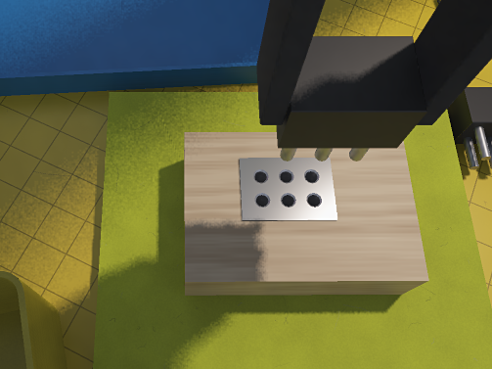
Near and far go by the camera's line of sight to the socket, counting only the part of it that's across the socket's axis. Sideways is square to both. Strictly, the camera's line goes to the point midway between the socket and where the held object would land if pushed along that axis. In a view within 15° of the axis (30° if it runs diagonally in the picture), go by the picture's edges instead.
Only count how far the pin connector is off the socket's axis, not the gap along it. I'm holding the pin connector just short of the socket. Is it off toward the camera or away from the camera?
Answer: It's off toward the camera.
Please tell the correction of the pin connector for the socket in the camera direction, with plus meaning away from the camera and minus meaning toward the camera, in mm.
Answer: +6.9 mm
